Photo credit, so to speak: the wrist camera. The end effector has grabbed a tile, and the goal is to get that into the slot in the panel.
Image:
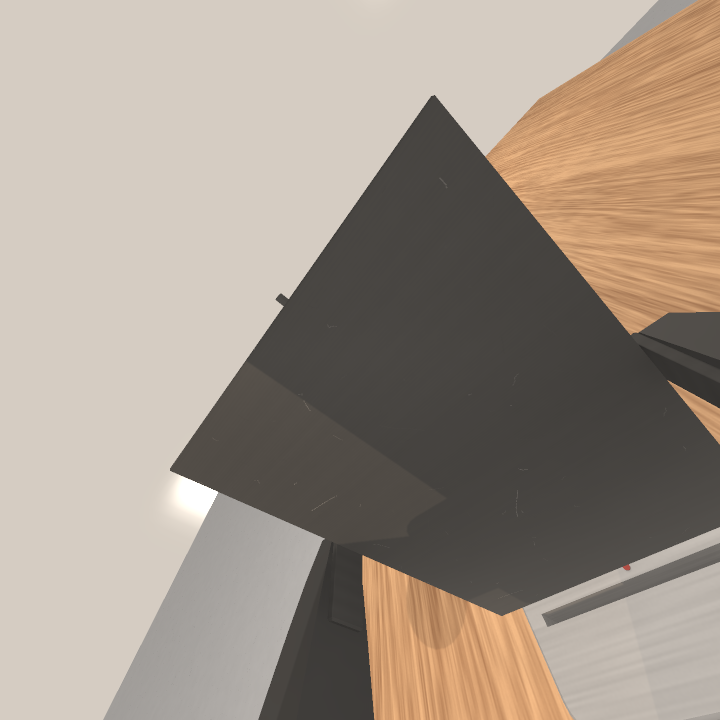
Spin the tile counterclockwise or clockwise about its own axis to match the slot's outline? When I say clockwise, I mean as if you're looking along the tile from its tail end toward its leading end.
counterclockwise
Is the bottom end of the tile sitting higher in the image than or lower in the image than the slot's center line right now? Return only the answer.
lower
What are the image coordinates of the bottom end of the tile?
[608, 566]
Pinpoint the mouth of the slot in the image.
[639, 583]
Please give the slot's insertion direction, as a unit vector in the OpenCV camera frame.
[0.73, 0.60, 0.33]
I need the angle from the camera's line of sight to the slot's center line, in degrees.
18
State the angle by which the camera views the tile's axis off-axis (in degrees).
23
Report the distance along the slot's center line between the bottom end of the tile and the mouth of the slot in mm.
35.8 mm
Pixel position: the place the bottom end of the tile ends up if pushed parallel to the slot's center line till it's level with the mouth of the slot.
[663, 610]
